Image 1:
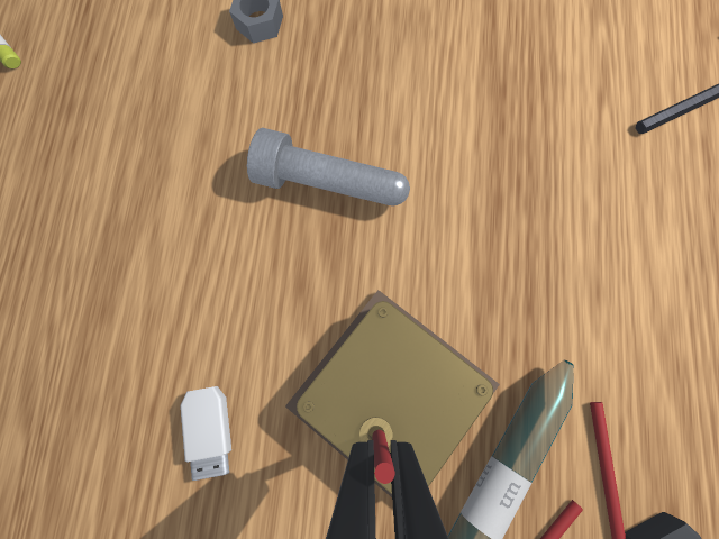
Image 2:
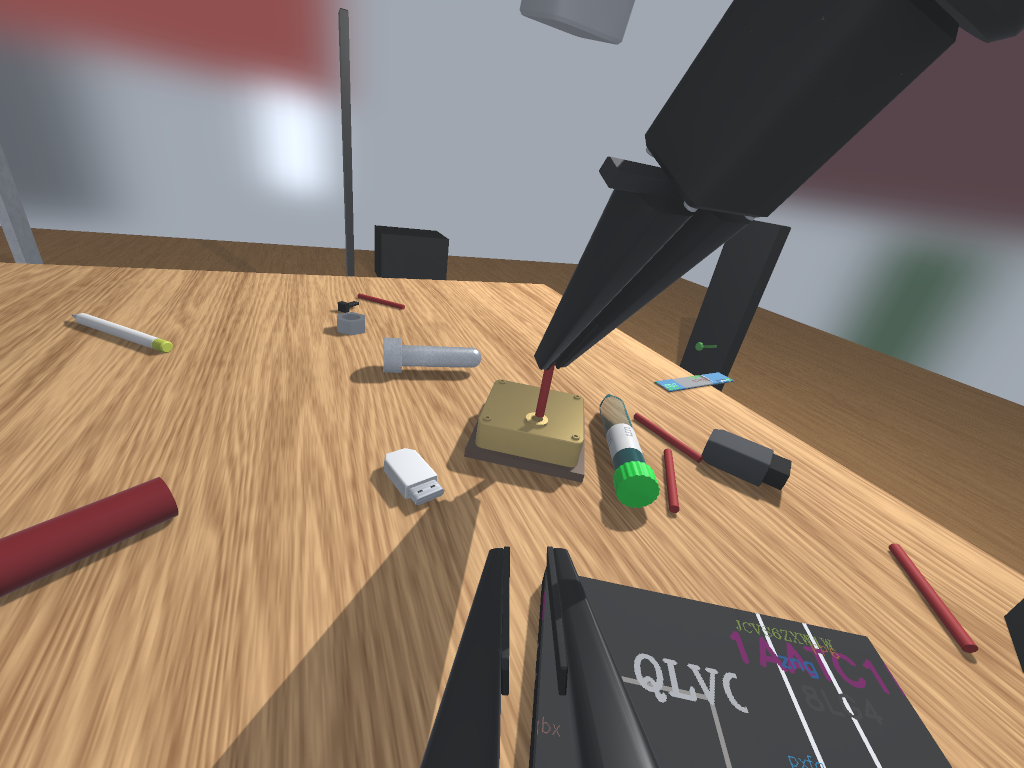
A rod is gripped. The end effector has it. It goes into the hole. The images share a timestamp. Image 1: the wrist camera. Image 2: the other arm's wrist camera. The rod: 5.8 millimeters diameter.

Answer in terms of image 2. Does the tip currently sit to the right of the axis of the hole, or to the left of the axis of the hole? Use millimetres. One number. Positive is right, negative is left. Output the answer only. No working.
1.1
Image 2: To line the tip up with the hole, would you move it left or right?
left
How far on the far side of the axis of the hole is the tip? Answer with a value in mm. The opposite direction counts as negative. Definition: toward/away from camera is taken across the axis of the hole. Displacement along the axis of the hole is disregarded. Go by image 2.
0.4
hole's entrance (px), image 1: (376, 434)
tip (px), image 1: (378, 436)
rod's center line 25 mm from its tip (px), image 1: (380, 448)
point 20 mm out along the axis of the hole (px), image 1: (377, 443)
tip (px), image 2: (539, 415)
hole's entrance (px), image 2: (537, 418)
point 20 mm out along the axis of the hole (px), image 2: (542, 391)
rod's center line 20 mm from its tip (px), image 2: (545, 387)
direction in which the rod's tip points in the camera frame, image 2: [-0.15, 0.88, 0.46]
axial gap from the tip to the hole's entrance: 2.4 mm
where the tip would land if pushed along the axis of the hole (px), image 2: (538, 418)
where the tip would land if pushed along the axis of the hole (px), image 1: (378, 435)
